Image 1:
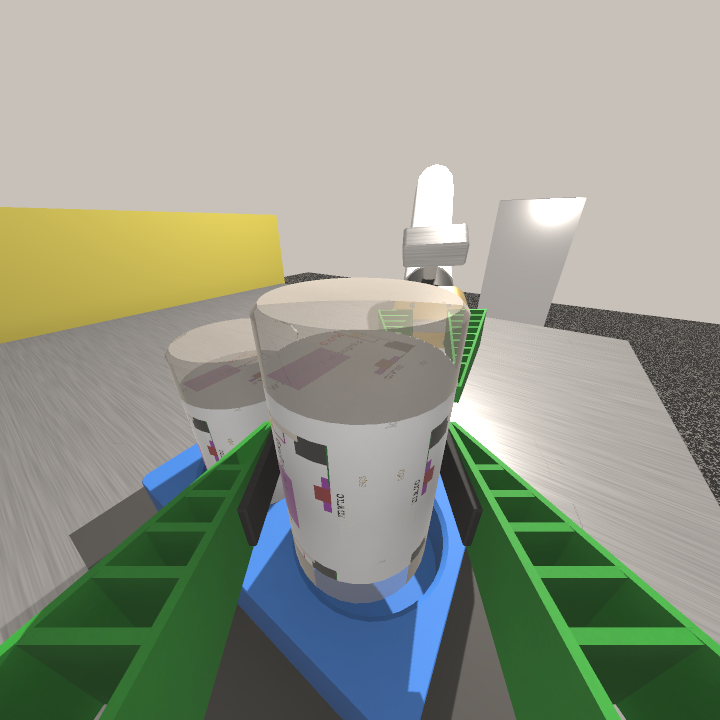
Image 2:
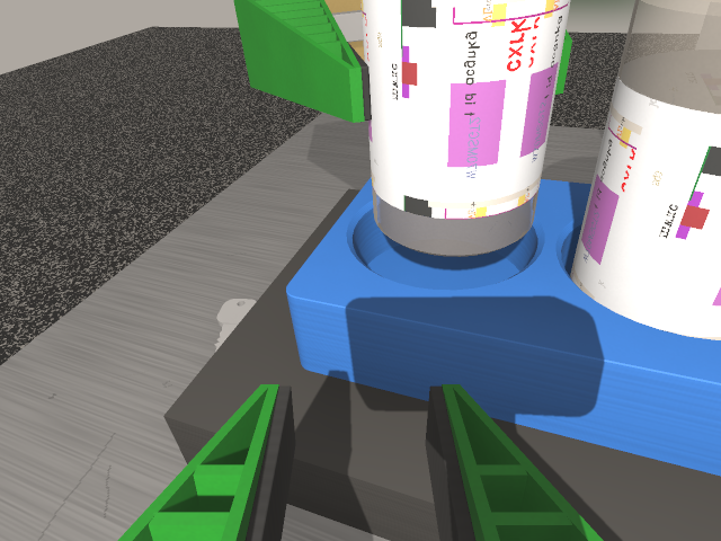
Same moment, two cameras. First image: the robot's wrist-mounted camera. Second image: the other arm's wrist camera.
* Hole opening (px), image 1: [369, 520]
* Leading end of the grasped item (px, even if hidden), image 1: [359, 524]
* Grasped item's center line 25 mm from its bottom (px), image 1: [359, 487]
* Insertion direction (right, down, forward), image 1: [0.00, 0.89, 0.46]
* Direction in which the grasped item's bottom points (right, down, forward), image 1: [0.00, 0.89, 0.46]
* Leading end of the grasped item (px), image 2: [451, 214]
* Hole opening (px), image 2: [442, 228]
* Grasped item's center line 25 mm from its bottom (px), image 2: [454, 150]
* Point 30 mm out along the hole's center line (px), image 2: [445, 151]
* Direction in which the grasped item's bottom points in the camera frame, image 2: [0.07, 0.80, 0.60]
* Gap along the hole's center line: 3 mm
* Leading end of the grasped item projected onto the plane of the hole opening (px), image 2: [451, 221]
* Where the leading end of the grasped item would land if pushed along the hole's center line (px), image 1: [359, 528]
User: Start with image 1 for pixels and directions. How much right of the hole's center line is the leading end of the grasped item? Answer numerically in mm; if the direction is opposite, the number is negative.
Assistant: -4
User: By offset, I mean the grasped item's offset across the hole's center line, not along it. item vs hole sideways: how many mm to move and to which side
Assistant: 4 mm, right
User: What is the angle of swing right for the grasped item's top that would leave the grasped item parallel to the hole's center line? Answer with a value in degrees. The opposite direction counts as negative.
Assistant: 0
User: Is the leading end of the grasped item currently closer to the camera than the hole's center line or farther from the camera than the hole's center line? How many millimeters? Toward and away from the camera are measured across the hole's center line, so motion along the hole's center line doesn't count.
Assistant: 4 mm closer
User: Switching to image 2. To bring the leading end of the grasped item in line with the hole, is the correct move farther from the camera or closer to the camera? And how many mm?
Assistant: 5 mm closer
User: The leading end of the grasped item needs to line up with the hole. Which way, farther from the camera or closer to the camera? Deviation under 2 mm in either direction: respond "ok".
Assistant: Closer
